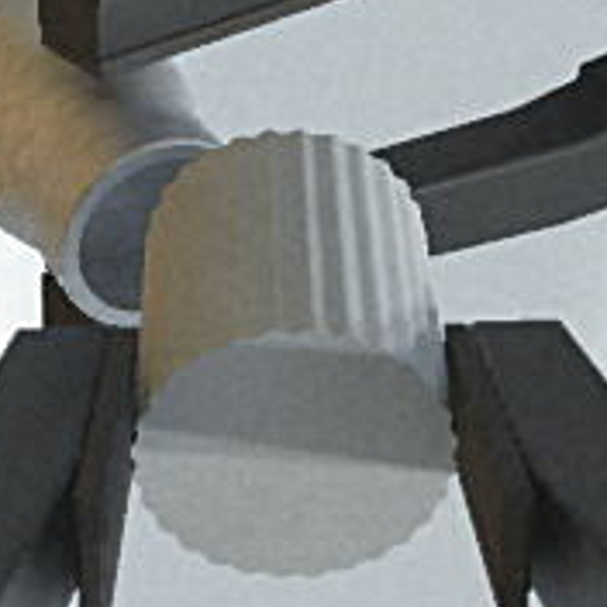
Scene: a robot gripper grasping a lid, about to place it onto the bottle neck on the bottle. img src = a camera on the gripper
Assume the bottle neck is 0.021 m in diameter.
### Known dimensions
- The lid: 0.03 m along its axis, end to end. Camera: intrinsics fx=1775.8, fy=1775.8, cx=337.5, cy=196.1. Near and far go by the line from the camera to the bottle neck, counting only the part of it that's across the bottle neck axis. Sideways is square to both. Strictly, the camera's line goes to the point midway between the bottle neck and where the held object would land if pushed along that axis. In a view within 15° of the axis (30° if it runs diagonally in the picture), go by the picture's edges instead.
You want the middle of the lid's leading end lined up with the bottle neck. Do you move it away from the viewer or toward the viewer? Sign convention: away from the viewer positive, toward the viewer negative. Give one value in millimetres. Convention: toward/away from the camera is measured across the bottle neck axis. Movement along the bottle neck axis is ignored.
-5
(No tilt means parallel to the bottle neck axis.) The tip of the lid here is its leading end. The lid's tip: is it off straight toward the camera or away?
Away, by 15°.
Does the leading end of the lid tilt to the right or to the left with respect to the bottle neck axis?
right
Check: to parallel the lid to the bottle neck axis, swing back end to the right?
yes
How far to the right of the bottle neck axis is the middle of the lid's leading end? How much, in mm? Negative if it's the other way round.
8
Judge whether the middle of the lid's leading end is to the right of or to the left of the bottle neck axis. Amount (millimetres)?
8 mm right
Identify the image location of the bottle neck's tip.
(161, 236)
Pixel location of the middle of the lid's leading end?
(286, 248)
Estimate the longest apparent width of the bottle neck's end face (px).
208
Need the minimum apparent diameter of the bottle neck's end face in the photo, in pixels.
157
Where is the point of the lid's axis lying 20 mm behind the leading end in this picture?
(291, 380)
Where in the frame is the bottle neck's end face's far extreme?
(212, 292)
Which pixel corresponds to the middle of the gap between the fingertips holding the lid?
(291, 376)
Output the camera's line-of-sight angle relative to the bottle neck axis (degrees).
41
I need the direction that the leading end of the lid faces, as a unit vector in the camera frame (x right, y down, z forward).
[-0.05, -0.55, 0.84]
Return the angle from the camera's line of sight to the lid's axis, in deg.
35
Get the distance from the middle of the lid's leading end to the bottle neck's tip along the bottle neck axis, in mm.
7
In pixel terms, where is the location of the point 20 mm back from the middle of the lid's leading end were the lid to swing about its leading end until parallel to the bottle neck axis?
(392, 364)
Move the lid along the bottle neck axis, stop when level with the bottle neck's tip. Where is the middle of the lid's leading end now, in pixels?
(250, 209)
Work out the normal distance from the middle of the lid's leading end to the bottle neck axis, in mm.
10
